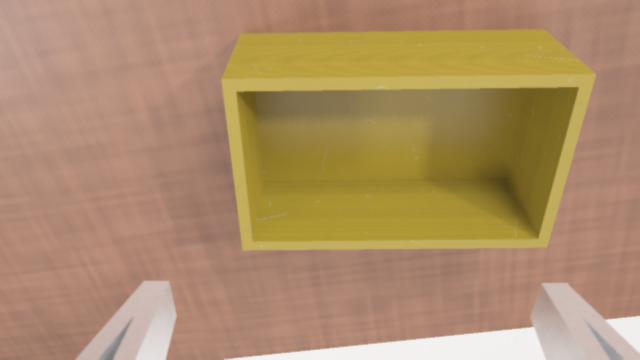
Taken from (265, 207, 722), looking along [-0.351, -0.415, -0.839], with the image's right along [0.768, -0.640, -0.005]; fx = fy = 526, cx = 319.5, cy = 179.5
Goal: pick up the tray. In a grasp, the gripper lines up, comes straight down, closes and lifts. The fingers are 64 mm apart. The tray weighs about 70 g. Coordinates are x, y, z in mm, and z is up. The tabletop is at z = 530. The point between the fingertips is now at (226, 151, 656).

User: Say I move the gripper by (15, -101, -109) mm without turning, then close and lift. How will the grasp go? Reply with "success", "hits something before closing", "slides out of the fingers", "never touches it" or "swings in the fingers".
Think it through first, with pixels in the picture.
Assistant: Open fingertips: (441, 225) and (594, 226)
Their height above the table: 17 mm
Way in: clear.
Between the pads: nothing. They close 6 mm to the side of it.
Answer: never touches it
